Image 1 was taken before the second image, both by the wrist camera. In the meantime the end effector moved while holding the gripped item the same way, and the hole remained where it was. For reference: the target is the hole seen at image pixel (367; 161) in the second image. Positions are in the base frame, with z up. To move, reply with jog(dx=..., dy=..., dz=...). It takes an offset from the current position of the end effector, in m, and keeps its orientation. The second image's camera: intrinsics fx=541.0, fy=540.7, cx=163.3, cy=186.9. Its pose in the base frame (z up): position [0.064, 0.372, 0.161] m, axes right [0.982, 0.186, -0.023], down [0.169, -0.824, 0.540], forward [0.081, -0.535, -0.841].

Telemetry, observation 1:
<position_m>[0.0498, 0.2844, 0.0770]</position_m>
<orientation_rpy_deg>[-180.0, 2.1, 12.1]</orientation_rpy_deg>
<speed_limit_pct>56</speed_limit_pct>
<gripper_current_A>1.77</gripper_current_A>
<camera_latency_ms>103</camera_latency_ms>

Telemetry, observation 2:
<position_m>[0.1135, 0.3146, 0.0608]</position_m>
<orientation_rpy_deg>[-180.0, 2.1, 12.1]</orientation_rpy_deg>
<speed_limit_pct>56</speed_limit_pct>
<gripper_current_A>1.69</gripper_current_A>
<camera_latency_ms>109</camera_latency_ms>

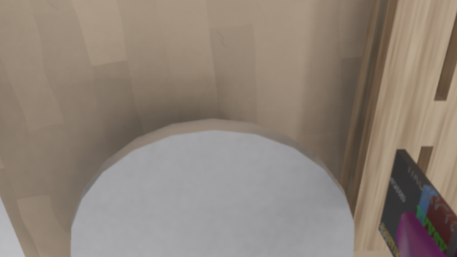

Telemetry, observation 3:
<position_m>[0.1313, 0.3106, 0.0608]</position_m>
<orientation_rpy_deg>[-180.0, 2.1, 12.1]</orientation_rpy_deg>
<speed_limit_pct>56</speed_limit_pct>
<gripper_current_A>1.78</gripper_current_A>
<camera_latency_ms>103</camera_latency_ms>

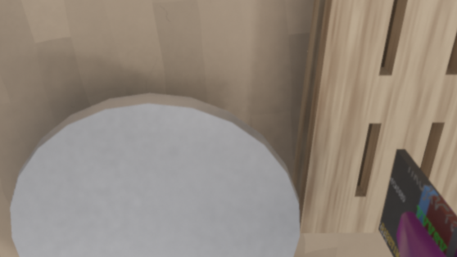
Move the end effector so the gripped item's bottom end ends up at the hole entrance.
jog(dx=0.0038, dy=-0.0055, dz=-0.0254)
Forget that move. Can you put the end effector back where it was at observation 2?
jog(dx=-0.0178, dy=0.0040, dz=0.0000)
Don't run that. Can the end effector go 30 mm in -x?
jog(dx=-0.0300, dy=0.0000, dz=0.0000)
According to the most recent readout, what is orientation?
[-180.0, 2.1, 12.1]
